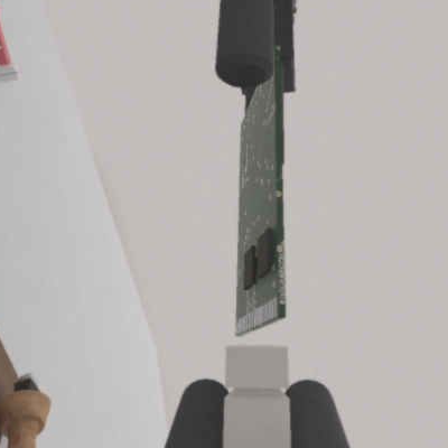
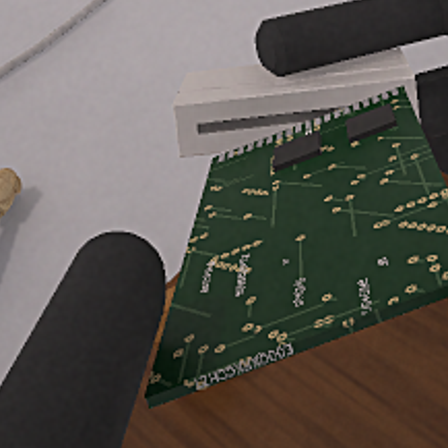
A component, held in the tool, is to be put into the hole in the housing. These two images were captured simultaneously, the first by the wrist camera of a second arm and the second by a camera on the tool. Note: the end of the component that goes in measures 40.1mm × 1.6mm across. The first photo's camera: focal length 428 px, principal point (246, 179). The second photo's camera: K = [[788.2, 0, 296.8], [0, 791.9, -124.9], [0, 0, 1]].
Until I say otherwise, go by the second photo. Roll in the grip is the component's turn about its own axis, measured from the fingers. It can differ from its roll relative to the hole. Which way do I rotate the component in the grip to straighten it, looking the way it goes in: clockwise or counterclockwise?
clockwise

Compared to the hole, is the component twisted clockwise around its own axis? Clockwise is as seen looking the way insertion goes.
No

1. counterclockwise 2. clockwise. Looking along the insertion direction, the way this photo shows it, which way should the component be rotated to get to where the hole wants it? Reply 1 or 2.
2

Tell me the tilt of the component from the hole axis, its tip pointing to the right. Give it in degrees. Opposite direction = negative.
0.6

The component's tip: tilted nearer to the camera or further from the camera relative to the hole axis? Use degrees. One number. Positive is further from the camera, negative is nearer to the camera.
0.4
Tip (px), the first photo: (256, 329)
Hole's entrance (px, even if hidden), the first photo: (256, 352)
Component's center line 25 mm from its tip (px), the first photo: (256, 226)
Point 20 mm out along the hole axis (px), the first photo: (256, 266)
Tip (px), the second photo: (309, 125)
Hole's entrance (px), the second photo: (296, 117)
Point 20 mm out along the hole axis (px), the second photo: (297, 156)
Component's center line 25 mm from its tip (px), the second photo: (310, 177)
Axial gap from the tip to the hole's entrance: 4.9 mm
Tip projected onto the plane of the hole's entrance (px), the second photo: (308, 116)
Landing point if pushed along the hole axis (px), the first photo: (256, 351)

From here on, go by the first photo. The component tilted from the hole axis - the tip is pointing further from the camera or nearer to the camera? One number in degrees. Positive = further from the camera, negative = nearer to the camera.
-0.6
